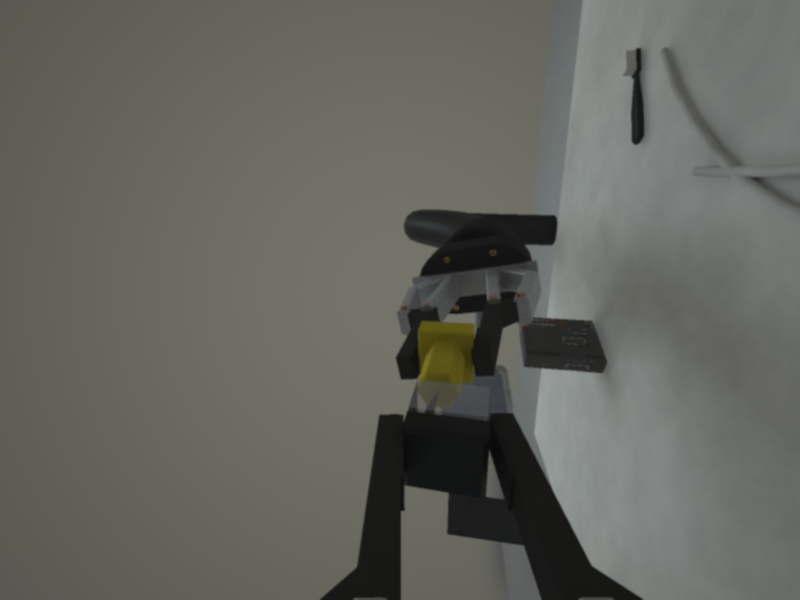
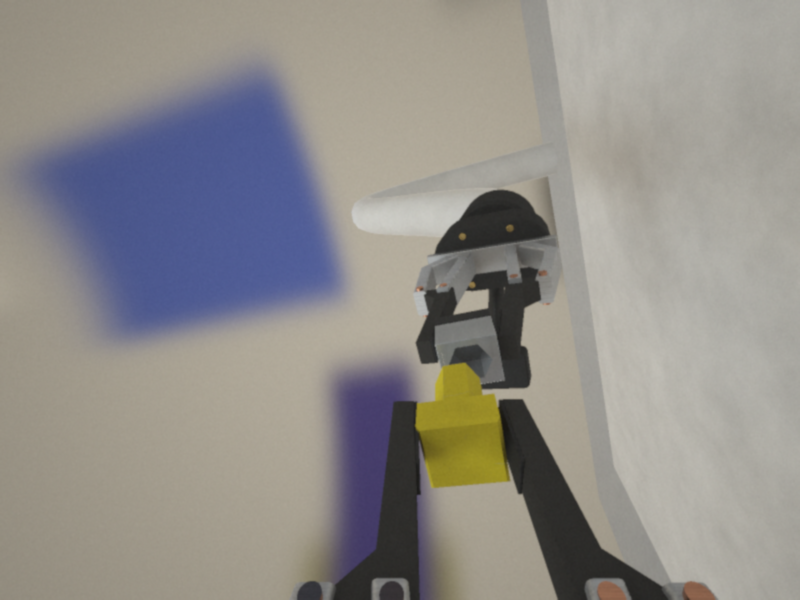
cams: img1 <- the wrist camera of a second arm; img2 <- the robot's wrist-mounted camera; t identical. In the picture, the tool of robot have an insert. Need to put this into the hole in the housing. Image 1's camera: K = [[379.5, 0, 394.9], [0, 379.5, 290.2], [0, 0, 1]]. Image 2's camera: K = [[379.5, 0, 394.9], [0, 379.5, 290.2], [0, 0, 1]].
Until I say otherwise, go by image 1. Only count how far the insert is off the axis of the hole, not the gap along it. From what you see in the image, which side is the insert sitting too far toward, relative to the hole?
The left
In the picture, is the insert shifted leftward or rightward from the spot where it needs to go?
It's shifted leftward.
